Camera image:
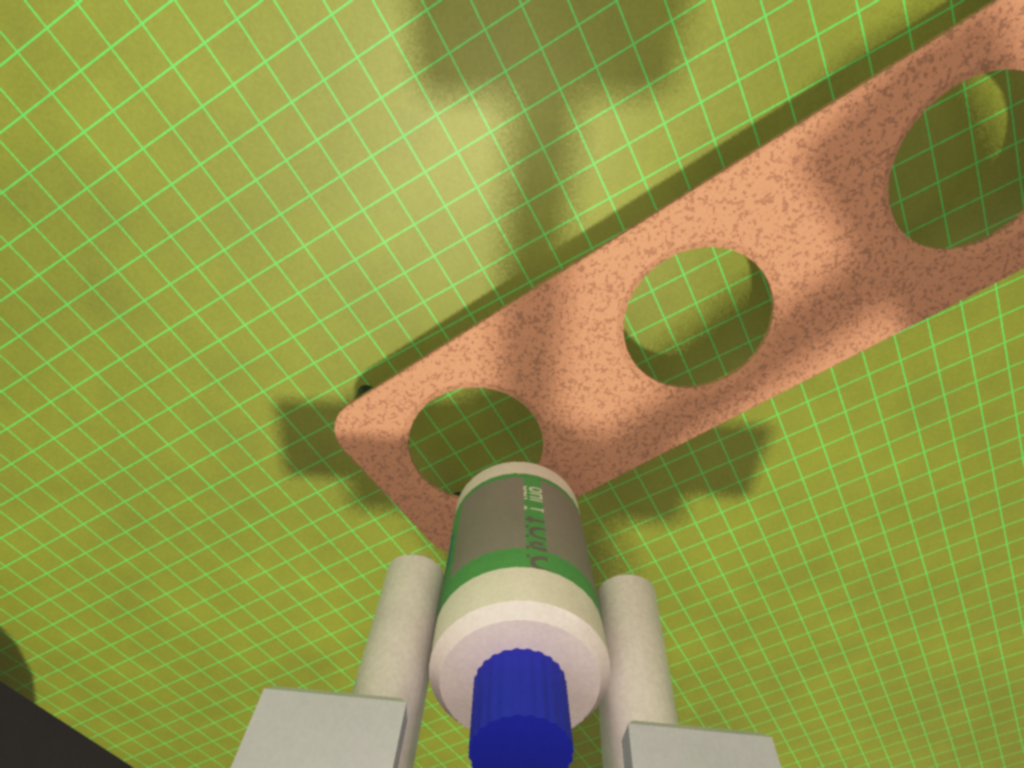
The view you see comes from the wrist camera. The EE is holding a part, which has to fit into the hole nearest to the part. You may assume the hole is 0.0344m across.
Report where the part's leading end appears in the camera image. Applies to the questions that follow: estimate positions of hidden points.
(517, 512)

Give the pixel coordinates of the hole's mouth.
(475, 449)

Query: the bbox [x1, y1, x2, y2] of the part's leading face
[464, 465, 569, 556]

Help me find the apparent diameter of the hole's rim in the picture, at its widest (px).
136

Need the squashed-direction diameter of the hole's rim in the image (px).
113

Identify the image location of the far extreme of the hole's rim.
(476, 503)

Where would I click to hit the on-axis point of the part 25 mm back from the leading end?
(518, 578)

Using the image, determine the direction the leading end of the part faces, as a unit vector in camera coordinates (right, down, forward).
[0.00, -0.33, 0.94]

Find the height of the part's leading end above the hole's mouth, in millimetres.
8.5

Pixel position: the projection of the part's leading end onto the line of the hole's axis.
(474, 469)

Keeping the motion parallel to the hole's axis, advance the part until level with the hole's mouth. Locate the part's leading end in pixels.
(516, 491)

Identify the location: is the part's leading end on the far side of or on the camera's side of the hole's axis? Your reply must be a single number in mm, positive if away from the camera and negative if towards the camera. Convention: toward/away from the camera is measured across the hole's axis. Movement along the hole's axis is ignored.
13.3

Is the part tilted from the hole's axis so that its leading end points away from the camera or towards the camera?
Away

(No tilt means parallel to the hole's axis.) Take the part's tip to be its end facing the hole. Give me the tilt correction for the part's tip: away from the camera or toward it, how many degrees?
Toward the camera, 8°

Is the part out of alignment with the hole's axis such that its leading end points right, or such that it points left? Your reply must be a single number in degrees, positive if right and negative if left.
1
